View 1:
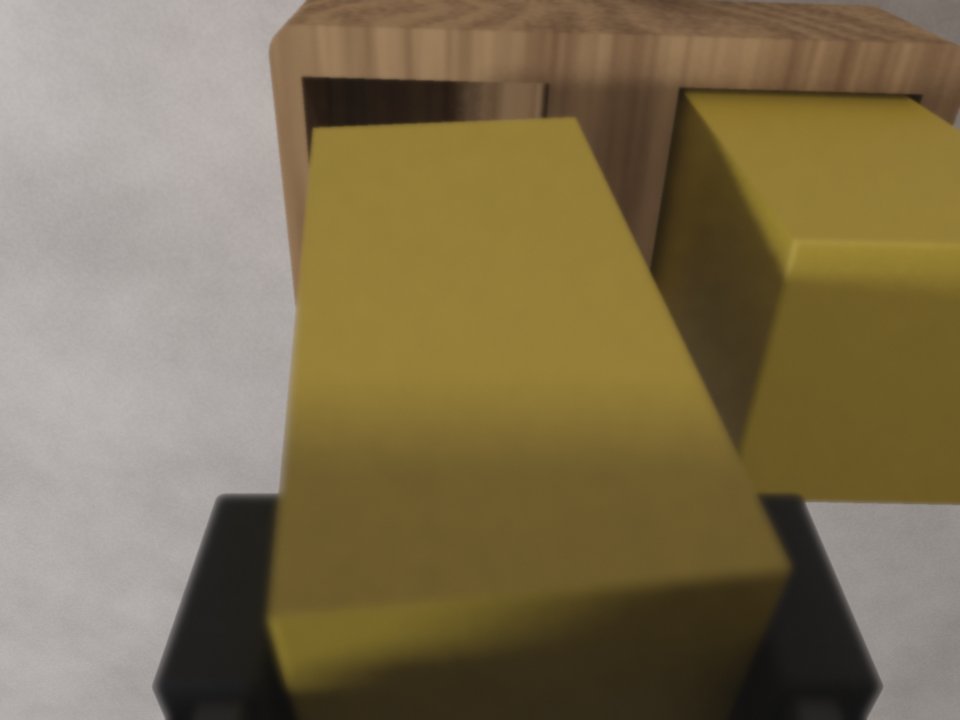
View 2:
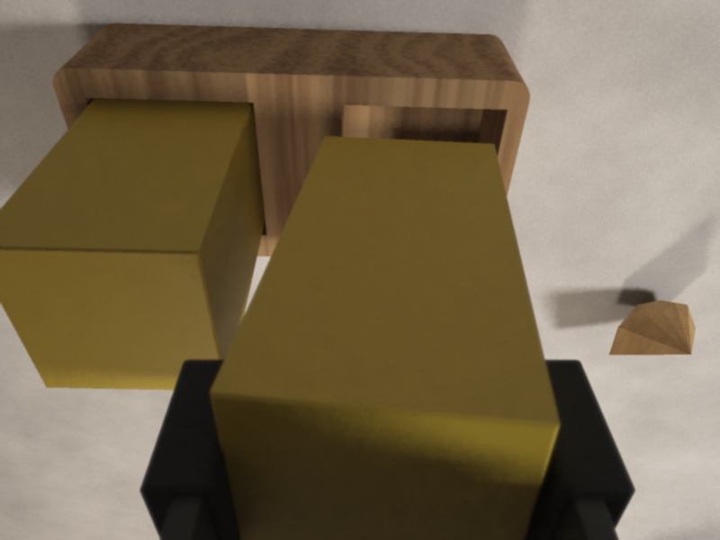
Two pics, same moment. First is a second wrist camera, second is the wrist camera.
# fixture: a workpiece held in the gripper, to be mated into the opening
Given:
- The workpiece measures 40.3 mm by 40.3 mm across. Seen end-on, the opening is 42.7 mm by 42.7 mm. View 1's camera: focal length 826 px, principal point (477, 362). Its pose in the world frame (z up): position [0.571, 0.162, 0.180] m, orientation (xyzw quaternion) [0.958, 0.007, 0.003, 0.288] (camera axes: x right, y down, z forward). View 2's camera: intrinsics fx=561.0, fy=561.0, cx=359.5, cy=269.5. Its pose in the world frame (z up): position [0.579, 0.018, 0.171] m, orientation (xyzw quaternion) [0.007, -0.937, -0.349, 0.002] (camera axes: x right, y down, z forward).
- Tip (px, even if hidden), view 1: (447, 234)
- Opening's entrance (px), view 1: (426, 197)
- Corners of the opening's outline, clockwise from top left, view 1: (301, 76), (549, 83), (533, 299), (320, 294)
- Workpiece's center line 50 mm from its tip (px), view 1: (481, 446)
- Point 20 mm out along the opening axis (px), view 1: (420, 243)
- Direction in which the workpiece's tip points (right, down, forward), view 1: [-0.11, -0.64, 0.76]
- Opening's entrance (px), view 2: (417, 178)
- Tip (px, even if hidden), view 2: (404, 213)
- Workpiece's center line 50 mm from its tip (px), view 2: (392, 340)
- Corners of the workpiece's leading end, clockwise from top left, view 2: (327, 137), (492, 144), (472, 281), (331, 271)
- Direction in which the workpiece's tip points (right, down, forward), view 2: [0.11, -0.56, 0.82]
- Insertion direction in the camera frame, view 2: [0.00, -0.65, 0.76]
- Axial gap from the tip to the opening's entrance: 16.8 mm
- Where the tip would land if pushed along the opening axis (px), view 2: (401, 179)
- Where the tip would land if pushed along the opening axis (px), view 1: (450, 196)

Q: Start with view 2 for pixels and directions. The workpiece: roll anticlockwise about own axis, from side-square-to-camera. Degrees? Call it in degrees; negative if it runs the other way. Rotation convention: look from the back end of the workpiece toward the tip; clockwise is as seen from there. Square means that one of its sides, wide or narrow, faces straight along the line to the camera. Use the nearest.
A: 2

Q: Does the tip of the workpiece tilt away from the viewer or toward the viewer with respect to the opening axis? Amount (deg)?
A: Away, 8°

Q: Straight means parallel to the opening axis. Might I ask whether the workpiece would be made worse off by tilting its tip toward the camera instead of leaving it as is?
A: No

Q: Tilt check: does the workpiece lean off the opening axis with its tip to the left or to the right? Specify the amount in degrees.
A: Right, 5°

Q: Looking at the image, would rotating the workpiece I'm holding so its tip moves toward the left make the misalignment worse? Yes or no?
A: No

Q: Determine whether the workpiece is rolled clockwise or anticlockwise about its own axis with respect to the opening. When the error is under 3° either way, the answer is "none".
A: none

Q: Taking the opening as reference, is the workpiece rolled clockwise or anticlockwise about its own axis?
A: Anticlockwise

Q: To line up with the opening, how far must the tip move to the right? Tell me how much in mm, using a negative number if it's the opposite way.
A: 4.5

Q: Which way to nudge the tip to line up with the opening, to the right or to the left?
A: Right
